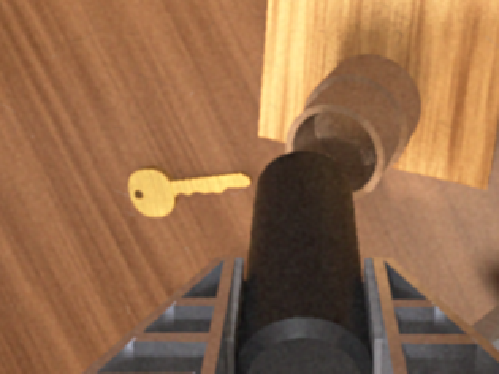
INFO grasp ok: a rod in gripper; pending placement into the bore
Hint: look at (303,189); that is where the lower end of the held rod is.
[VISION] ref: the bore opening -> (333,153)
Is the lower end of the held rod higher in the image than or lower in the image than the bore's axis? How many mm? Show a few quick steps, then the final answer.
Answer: Leading end at (303,189), bore at (333,153)
Gap along the axis ≈ 23.1 mm
Pushed straight in, it lands at (333,149)
Its miss has a component of 3.8 px up in the image
Scale that way ≈ 3.63 px/mm
Offset = 3.8 / 3.63 = 1.0 mm
Answer: higher, 1.0 mm
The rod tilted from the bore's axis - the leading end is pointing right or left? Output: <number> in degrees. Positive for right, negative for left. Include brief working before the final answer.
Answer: Leading end at (303,189)
50 mm back along its center line: (303,353)
If it were straight, that would be at (203,321)
The difference has a component of 95.6 px right
At about 5.75 px/mm, that's 95.6 / 5.75 = 16.6 mm
Its rear end leans asin(16.6 / 50) = 19° that way, so its leading end points left
Answer: -19
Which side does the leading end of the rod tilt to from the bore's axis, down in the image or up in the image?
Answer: up
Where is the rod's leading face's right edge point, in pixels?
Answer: (343,188)
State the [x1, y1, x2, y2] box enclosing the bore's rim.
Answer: [292, 111, 376, 194]
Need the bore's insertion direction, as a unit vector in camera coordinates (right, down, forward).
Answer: [0.35, -0.20, 0.92]
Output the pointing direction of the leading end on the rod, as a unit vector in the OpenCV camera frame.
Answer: [0.02, -0.29, 0.96]
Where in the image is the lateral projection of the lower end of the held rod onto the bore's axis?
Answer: (303,193)
